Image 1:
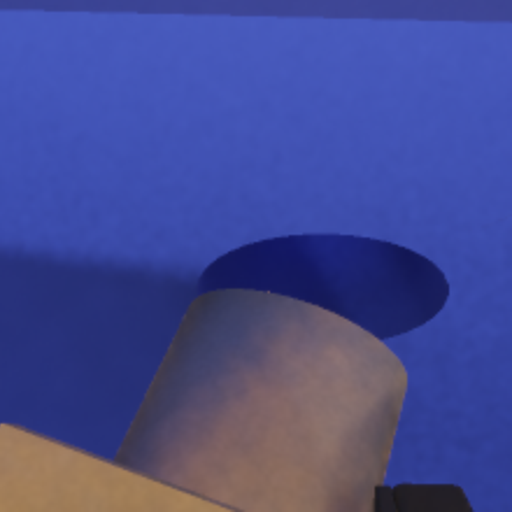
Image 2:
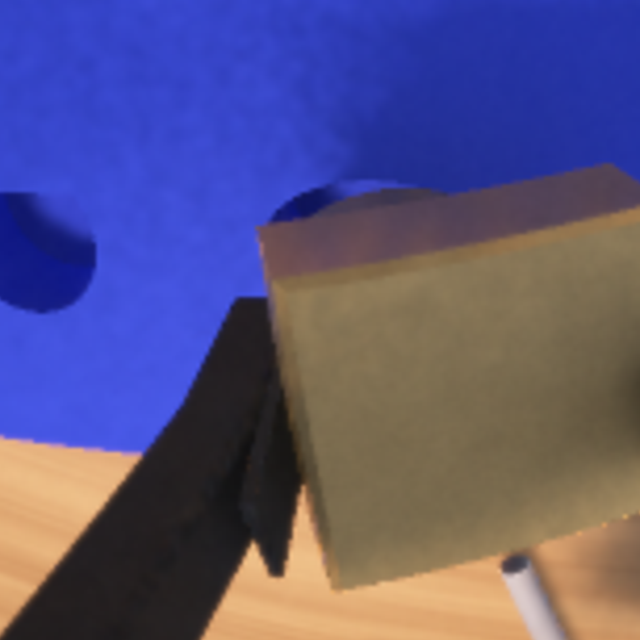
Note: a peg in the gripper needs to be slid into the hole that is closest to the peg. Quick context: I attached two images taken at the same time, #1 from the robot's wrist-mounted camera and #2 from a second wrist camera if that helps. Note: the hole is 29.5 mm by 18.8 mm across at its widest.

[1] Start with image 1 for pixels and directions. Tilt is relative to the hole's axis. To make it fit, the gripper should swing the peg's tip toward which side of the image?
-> Left
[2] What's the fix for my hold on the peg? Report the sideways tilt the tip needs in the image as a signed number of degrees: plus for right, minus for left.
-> -20°
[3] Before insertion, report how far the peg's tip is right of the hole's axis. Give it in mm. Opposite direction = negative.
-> -3.9
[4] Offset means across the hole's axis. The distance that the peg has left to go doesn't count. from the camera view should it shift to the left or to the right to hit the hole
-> to the right
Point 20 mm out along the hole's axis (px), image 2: (343, 306)
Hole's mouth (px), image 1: (322, 291)
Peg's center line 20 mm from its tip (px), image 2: (425, 305)
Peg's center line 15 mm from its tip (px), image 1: (253, 458)
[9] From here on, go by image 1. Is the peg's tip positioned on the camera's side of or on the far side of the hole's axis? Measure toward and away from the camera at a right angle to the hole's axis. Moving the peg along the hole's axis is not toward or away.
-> Far side
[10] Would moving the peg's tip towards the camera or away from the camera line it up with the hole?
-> Towards
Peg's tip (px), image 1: (293, 347)
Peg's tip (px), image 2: (385, 241)
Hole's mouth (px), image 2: (367, 242)
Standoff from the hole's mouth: 5.8 mm
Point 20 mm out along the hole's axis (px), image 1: (341, 447)
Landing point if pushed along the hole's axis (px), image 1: (290, 306)
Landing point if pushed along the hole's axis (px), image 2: (390, 225)
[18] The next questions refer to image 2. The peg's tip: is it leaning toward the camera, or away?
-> away
